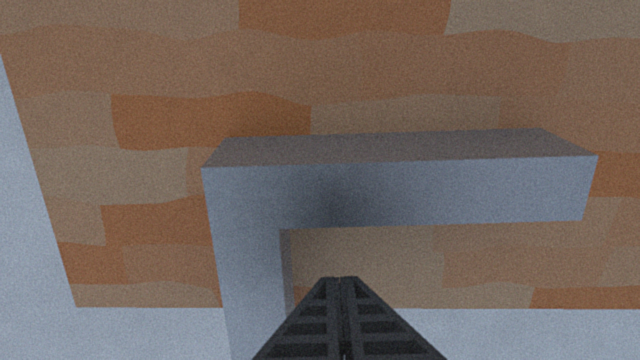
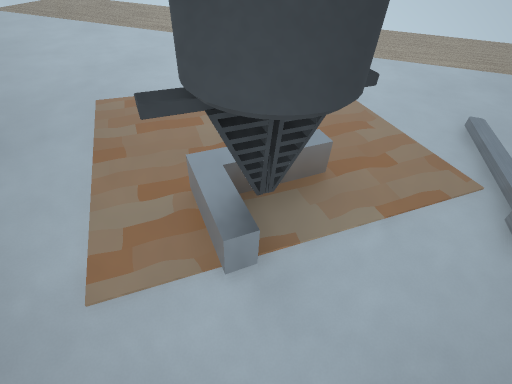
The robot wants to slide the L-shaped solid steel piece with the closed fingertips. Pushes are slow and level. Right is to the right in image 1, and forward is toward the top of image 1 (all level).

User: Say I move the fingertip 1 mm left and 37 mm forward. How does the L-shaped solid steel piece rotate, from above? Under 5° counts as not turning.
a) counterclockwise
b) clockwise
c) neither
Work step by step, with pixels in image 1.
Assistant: The push goes from (339, 287) to (338, 170).
In image 1, it goes mostly up.
The center of mass is at (338, 217). Projected to the push's height, it's at (340, 231).
The push's line passes through the center of mass.
Pushing up, through the center of mass, slides it with almost no turn.
Answer: c

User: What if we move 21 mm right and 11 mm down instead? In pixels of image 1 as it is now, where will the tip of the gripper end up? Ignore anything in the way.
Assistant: (402, 264)
